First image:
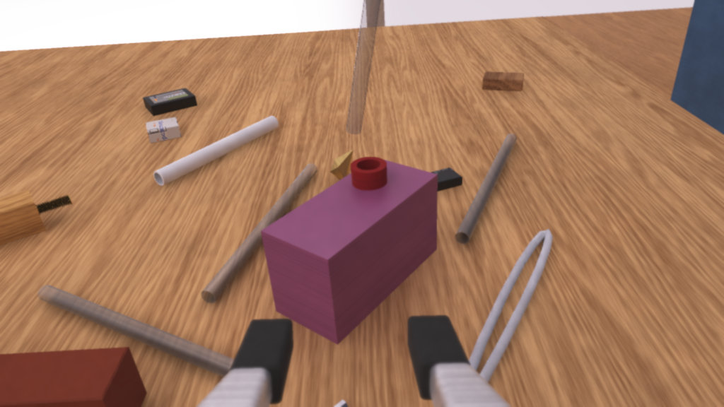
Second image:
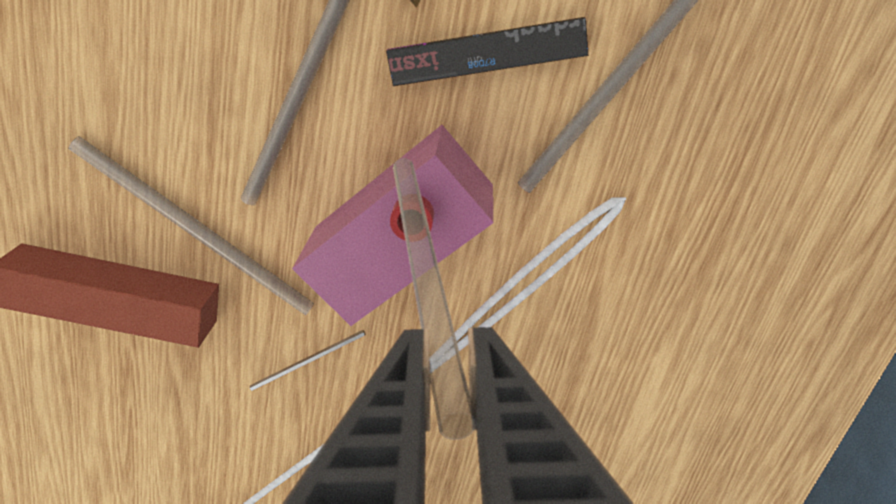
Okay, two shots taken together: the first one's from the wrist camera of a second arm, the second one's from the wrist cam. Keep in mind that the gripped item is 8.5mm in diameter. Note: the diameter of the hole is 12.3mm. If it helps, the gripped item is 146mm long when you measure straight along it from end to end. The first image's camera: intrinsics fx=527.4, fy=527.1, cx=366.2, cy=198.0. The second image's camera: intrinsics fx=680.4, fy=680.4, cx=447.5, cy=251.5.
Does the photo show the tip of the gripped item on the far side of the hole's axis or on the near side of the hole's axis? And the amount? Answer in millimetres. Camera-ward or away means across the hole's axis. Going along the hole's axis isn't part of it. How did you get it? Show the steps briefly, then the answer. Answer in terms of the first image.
The first image: tip at [353, 131], hole at [368, 164]
The second image: tip at [403, 167], hole at [411, 222]
Let g be the gap along the axis, d the offset away from the first image's camera, and s the offset to the right in the first image
s ≈ -6.7 mm
In the first image it looks 18.8 mm out along the axis: 0.9 g + 0.45 d + 0.01 s = 18.8
In the second image it looks -20.7 mm out along the axis: 0.41 g - 0.91 d - 0.06 s = -20.7
Solving: g = 7.6 mm, d = 26.6 mm
Answer: 26.6 mm to the far side
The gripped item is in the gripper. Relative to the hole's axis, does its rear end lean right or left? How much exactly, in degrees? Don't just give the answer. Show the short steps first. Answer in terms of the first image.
Tip at [353, 131]
50 mm back along its center line: [366, 39]
If it were straight, that would be at [346, 38]
The difference has a component of 19.9 px right
At about 2.01 px/mm, that's 19.9 / 2.01 = 9.9 mm
Its rear end leans asin(9.9 / 50) = 11° that way, so its tip points left
Answer: 11° right
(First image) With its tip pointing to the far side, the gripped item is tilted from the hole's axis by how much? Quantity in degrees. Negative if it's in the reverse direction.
2
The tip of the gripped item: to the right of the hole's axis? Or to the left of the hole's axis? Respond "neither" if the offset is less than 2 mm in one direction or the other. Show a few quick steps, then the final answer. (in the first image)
Tip at [353, 131], hole at [368, 164]
Gap along the axis ≈ 7.8 mm
Pushed straight in, it lands at [354, 144]
Its miss has a component of 12.6 px left
Scale that way ≈ 1.88 px/mm
Offset = 12.6 / 1.88 = 6.7 mm
Answer: Left
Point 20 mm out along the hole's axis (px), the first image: [366, 128]
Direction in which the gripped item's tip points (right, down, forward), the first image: [-0.14, 0.84, 0.52]
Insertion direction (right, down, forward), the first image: [0.06, 0.86, 0.50]
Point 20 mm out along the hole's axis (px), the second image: [406, 242]
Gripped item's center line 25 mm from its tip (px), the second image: [409, 193]
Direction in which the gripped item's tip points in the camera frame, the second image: [-0.14, -0.49, 0.86]
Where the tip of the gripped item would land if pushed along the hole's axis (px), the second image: [405, 161]
